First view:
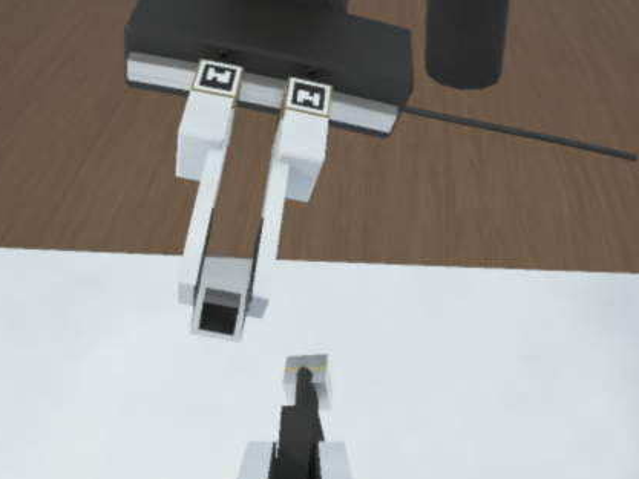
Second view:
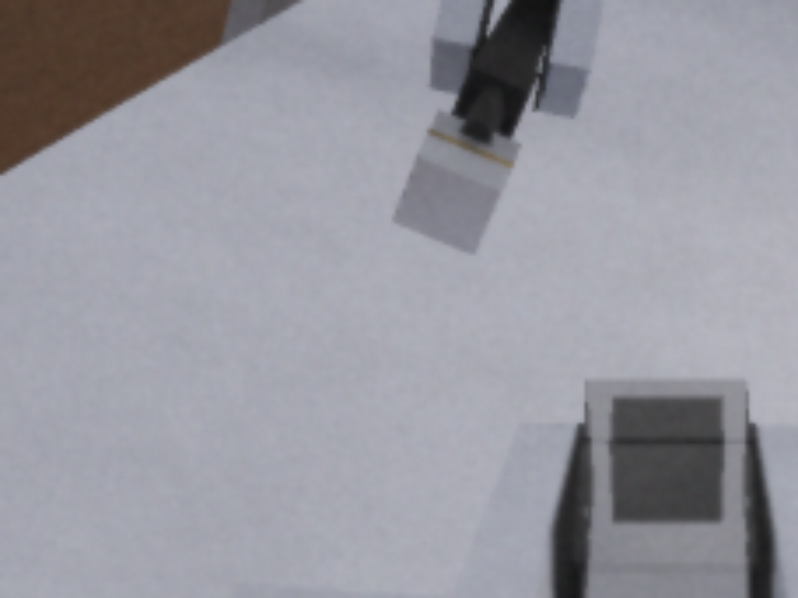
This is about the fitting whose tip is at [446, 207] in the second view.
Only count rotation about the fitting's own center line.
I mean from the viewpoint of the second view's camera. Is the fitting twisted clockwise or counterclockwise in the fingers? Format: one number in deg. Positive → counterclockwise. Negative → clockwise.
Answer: -10

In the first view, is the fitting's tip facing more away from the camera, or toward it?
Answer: away

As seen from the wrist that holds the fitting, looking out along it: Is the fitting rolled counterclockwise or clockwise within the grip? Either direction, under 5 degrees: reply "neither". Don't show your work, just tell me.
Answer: counterclockwise
